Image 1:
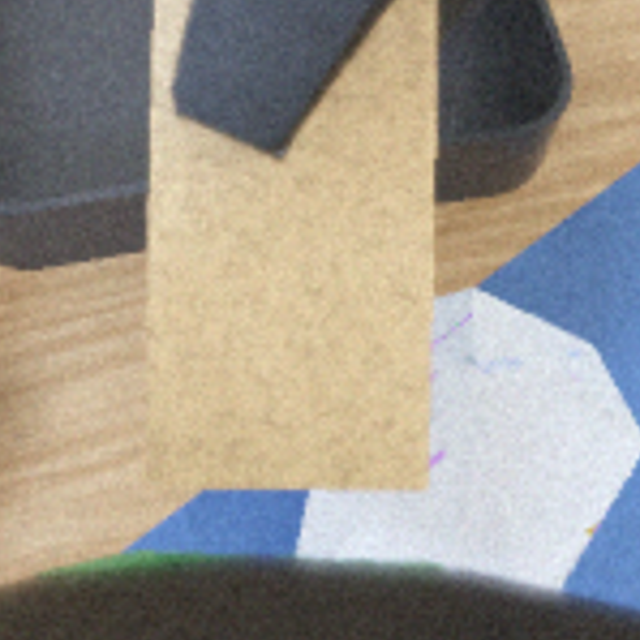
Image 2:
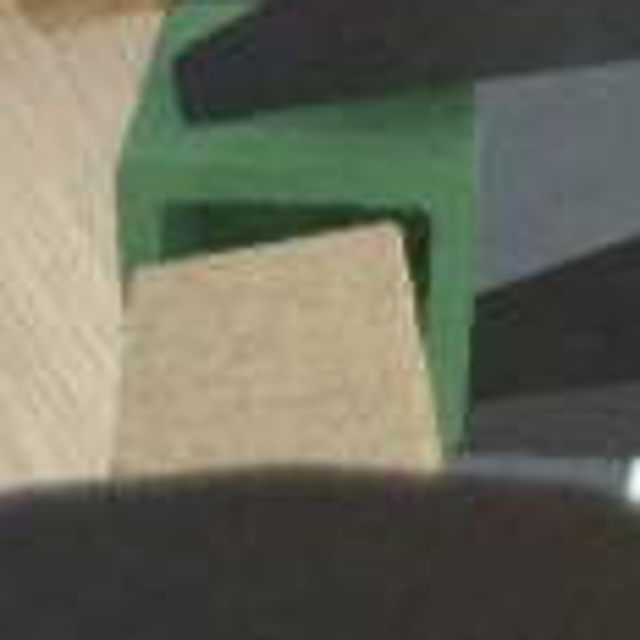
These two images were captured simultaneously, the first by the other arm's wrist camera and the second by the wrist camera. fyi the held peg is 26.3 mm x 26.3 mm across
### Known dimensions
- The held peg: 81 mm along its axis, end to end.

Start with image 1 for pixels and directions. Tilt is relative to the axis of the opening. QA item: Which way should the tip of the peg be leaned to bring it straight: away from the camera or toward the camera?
The tip should be leaned 5° toward the camera.
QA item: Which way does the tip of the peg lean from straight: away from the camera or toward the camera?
The tip leans 5° away from the camera.
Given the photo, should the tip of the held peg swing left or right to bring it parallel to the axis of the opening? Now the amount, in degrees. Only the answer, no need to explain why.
0 deg
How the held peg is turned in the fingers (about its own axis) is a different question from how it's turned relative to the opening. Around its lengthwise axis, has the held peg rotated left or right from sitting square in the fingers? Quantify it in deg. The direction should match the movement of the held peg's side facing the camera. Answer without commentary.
right, 11 deg
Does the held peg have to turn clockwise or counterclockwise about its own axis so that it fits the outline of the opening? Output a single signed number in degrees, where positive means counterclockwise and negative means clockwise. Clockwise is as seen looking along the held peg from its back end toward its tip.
-11
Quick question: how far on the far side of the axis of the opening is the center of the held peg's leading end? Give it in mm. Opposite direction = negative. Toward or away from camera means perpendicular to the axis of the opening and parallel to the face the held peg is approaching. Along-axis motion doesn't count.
-0.4
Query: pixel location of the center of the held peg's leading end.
(282, 475)
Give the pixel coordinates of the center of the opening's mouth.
(259, 568)
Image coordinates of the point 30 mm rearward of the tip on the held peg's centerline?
(288, 180)
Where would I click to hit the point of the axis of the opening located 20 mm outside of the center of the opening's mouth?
(264, 372)
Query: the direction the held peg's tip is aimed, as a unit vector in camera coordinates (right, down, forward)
[-0.02, 1.00, 0.08]
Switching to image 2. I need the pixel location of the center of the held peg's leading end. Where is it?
(289, 354)
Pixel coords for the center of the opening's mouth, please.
(295, 315)
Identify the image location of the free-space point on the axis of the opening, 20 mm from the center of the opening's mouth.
(281, 439)
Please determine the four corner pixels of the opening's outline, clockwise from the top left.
(157, 199), (433, 208), (422, 421), (171, 412)
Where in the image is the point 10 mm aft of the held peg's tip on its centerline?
(291, 417)
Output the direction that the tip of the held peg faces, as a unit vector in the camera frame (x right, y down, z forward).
[-0.03, -0.60, 0.80]
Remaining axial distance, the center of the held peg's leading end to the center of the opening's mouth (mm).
9.5 mm
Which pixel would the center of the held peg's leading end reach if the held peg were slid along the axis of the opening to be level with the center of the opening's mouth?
(295, 298)
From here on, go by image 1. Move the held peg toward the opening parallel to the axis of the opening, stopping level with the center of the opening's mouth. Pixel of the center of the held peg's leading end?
(280, 569)
